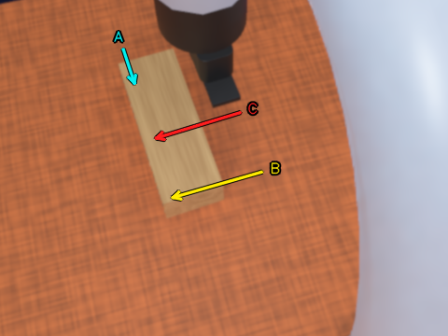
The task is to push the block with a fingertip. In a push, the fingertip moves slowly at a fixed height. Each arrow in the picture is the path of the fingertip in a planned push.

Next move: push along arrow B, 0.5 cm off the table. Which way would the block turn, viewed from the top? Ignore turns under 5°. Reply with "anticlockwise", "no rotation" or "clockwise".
clockwise
